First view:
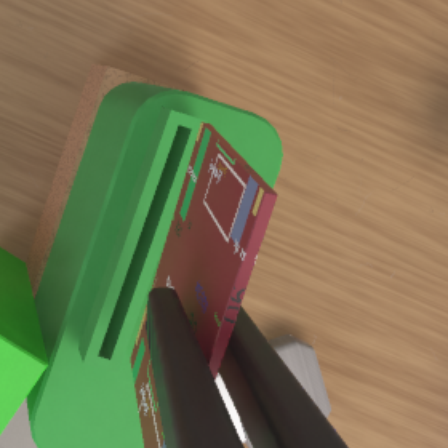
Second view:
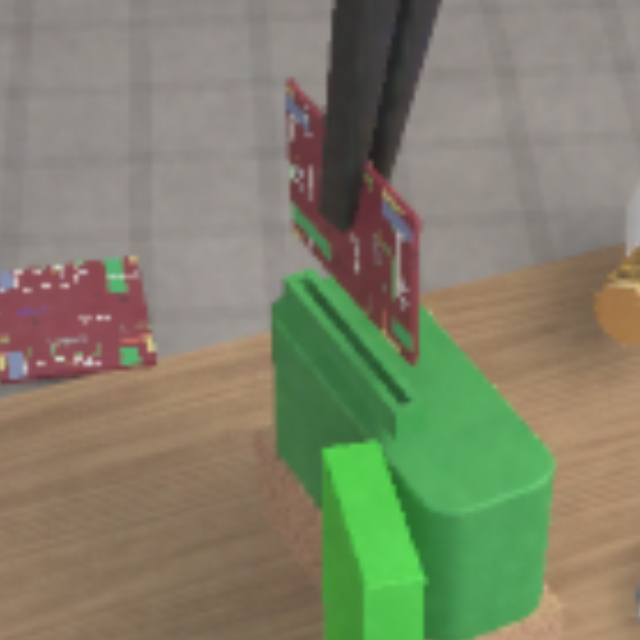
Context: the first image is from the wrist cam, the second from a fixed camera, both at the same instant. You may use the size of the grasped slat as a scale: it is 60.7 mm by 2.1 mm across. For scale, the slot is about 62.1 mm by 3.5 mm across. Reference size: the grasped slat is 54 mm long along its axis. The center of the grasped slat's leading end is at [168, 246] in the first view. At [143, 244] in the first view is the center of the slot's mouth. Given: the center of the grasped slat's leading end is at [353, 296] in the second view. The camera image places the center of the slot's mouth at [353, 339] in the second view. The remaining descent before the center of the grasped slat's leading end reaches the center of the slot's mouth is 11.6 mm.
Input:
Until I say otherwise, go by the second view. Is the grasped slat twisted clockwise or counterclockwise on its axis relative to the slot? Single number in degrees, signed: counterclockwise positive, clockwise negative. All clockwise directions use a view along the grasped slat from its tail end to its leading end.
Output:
5

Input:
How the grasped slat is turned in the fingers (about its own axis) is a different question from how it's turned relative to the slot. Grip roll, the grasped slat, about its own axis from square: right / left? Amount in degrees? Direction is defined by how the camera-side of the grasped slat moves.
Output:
13° left

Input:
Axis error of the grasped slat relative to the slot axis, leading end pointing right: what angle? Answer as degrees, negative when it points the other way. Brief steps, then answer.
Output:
Leading end at [353, 296]
20 mm back along its center line: [352, 244]
If it were straight, that would be at [353, 236]
The difference has a component of 1.1 px left
At about 3.74 px/mm, that's 1.1 / 3.74 = 0.3 mm
Its tail end leans asin(0.3 / 20) = 1° that way, so its leading end points right
Final answer: 1

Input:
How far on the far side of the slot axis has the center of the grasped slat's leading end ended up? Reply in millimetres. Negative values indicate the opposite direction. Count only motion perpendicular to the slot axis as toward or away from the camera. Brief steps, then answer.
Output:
The second view: leading end at [353, 296], slot at [353, 339]
The first view: leading end at [168, 246], slot at [143, 244]
Let g be the gap along the axis, d the offset away from the second view's camera, and s the offset to the right in the second view
s ≈ 0.2 mm
In the second view it looks 11.6 mm out along the axis: 0.78 g + 0.63 d = 11.6
In the first view it looks 4.1 mm across the axis (right is positive): 1.0 d + 0.07 s = 4.1
Solving: g = 11.6 mm, d = 4.1 mm
Final answer: 4.1

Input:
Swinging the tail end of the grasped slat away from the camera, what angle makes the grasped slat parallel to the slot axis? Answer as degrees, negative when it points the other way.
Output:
9

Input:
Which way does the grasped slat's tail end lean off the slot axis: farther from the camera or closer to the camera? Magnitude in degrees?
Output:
9° closer
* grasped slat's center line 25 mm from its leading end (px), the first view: [185, 291]
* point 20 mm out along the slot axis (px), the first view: [164, 268]
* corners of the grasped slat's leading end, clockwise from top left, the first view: [200, 123], [209, 126], [139, 358], [130, 356]
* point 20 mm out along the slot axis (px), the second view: [353, 281]
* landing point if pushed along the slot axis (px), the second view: [353, 329]
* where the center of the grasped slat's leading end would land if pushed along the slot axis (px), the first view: [156, 233]

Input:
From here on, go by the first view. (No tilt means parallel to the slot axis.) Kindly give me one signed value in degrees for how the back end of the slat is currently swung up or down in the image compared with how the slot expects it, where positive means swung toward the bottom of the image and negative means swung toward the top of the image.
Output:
+6°

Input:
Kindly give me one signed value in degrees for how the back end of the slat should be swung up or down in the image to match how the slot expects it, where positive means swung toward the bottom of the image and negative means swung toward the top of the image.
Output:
-6°
